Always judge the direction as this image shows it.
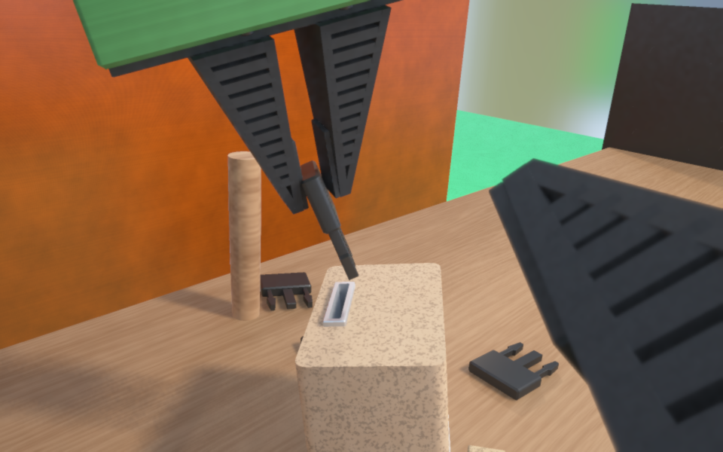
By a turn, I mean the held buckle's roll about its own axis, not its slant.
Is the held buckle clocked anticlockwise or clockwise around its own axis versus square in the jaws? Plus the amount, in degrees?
16° clockwise

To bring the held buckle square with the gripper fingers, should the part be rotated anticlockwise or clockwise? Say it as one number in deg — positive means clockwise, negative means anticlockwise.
-16
